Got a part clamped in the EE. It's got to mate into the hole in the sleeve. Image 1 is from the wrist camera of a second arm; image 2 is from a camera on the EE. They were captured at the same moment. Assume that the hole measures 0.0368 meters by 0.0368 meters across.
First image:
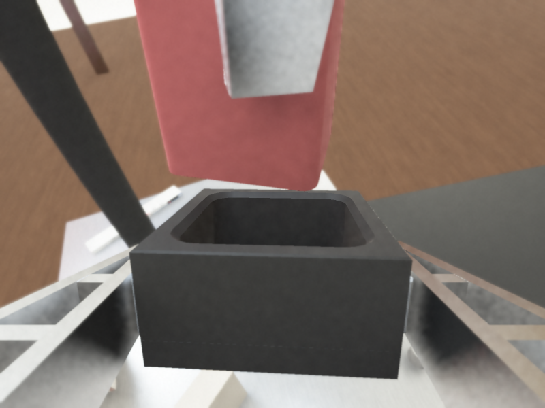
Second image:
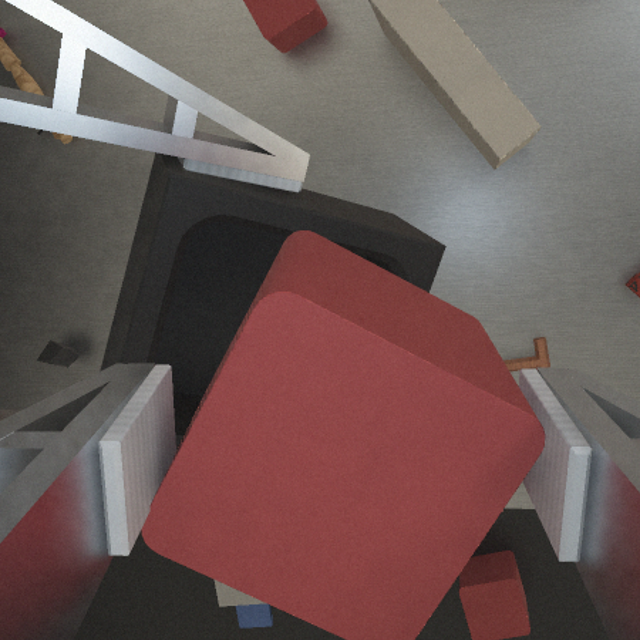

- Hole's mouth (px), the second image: [276, 349]
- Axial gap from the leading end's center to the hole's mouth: 14.1 mm
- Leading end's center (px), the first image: [258, 148]
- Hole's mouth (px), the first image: [275, 212]
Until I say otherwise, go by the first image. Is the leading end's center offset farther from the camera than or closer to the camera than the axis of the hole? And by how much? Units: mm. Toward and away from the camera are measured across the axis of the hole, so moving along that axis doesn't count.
Farther, 5.7 mm
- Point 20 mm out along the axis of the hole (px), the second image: [310, 409]
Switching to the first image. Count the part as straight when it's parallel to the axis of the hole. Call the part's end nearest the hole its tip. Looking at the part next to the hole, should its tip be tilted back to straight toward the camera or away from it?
Its tip should be tilted back toward the camera.
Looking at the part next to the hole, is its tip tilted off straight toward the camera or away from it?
Its tip is tilted off away from the camera.
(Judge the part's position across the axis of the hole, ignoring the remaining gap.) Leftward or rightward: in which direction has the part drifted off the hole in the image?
Leftward
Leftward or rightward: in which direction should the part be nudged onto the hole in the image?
Rightward
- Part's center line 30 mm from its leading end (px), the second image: [339, 474]
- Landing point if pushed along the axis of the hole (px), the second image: [314, 331]
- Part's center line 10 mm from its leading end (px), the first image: [256, 107]
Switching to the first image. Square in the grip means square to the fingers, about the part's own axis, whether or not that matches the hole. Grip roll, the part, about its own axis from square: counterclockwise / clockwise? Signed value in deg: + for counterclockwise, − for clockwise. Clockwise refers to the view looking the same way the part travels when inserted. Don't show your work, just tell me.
-27.8
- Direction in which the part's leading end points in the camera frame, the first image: [0.01, 0.82, 0.58]
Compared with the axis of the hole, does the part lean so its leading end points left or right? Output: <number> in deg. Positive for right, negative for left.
0.7
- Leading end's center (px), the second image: [341, 368]
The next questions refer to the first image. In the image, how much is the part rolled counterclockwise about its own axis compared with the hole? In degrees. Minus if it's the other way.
-10.2
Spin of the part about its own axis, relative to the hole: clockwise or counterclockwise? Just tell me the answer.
Clockwise
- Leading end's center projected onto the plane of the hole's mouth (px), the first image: [258, 205]
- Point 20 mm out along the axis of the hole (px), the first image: [275, 124]
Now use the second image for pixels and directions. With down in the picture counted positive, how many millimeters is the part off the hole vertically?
-2.4 mm
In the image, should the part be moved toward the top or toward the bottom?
Bottom
